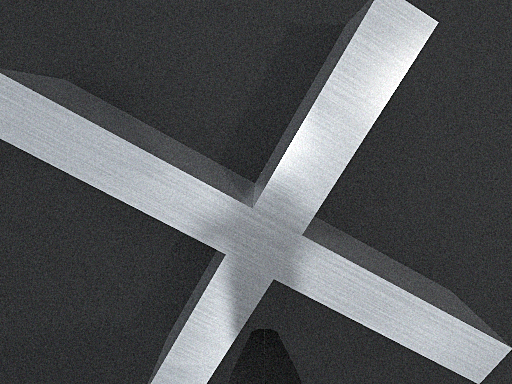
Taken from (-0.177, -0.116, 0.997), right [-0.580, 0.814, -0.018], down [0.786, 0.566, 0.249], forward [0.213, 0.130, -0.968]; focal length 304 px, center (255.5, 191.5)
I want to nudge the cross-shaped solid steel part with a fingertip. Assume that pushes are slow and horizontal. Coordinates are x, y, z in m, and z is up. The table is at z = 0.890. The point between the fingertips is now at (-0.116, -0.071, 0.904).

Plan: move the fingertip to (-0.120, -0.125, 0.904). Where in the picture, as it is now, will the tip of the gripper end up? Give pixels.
(138, 243)

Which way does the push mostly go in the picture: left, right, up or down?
left

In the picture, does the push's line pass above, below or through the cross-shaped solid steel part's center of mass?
Below it

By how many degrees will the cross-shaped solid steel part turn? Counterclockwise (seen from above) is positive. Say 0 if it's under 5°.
-35
